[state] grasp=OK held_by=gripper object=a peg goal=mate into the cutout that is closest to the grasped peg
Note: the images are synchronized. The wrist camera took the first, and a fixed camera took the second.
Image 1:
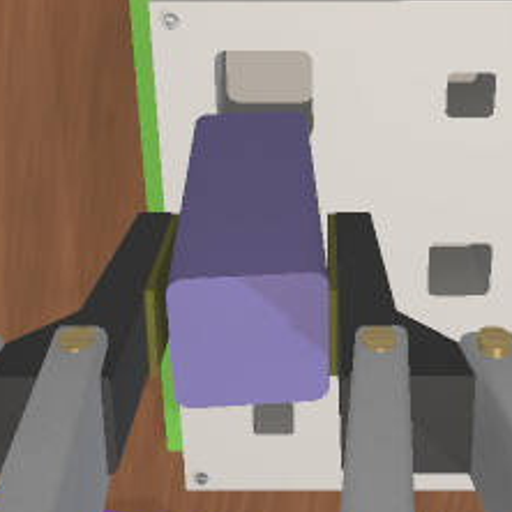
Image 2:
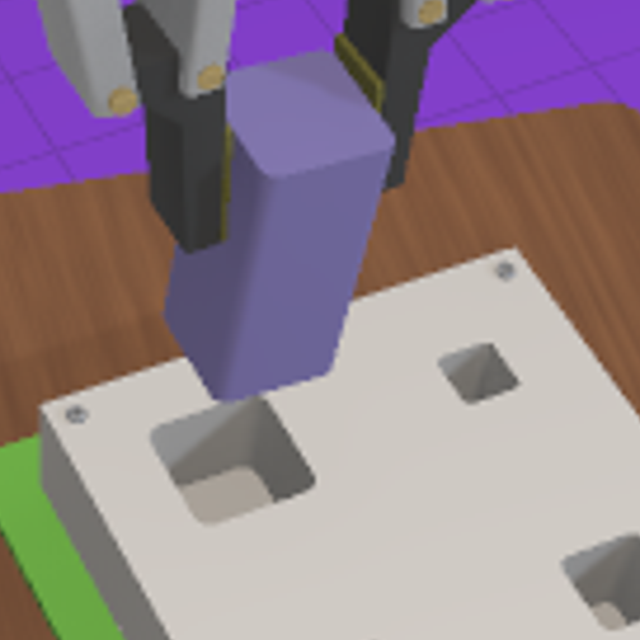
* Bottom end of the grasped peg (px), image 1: (252, 162)
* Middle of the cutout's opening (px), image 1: (264, 96)
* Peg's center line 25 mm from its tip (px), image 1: (252, 226)
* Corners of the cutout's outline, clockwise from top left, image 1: (213, 50), (312, 50), (313, 139), (217, 139)
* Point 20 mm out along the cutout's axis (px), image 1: (258, 129)
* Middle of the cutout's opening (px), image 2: (231, 458)
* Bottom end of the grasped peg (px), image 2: (247, 340)
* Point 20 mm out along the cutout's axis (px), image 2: (240, 394)
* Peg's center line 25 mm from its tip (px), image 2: (268, 246)
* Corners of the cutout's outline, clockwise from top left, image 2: (143, 430), (261, 390), (321, 486), (200, 529)
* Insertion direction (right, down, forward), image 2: [-0.03, 0.55, 0.83]
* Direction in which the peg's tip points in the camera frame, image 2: [-0.10, 0.57, 0.81]
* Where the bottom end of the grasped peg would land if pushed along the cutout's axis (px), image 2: (231, 458)
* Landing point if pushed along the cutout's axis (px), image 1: (263, 96)

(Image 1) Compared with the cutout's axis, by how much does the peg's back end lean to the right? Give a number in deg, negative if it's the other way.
4

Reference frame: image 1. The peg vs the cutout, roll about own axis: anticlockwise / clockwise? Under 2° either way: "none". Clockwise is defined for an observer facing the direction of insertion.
none
